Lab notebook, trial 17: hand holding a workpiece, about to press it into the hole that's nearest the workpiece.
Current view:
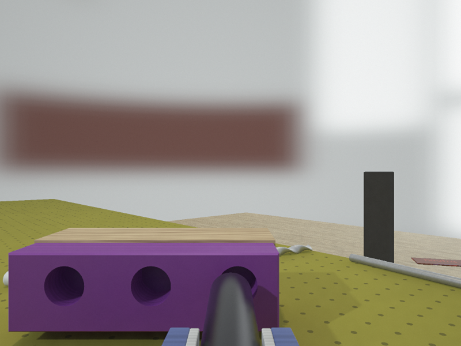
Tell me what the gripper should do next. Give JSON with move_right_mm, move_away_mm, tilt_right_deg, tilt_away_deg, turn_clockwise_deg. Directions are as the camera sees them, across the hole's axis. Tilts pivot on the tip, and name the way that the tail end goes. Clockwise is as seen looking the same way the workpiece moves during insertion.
{"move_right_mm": 2.9, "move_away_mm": 0.2, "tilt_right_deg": 0, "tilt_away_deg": 0, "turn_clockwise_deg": 0}
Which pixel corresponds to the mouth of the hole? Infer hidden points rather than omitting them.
(237, 286)
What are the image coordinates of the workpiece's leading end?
(230, 293)
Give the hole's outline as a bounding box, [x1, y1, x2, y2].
[217, 266, 257, 306]
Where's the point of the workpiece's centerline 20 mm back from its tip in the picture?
(230, 314)
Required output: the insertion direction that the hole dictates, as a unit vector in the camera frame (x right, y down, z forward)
[0.00, 0.00, 1.00]
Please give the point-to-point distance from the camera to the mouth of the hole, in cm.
14.9 cm
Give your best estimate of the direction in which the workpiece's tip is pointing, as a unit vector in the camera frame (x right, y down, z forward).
[0.00, 0.00, 1.00]
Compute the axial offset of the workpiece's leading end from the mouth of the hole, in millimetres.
8.7
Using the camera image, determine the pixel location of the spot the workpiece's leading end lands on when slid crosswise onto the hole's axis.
(238, 293)
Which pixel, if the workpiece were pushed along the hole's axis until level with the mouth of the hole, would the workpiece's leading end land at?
(230, 285)
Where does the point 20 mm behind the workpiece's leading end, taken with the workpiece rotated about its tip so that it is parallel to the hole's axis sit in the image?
(230, 314)
